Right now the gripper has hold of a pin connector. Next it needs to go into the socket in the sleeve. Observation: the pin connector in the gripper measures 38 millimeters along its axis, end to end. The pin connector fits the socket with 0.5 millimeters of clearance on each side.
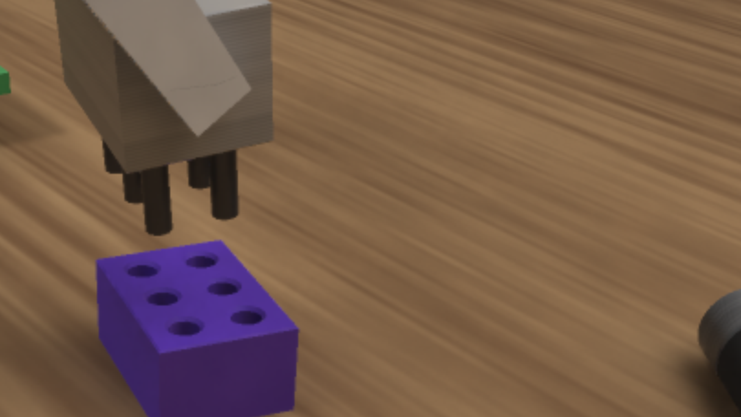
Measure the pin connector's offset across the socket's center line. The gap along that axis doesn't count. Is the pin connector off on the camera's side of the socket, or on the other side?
the camera's side
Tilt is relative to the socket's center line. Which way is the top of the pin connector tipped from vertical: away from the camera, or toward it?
toward
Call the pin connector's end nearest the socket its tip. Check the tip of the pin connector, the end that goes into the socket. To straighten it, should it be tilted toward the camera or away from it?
Toward the camera
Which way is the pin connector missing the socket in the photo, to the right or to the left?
It's missing it to the left.
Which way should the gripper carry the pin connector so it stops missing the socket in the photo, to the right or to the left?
It should carry it to the right.
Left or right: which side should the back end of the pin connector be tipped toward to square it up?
Right
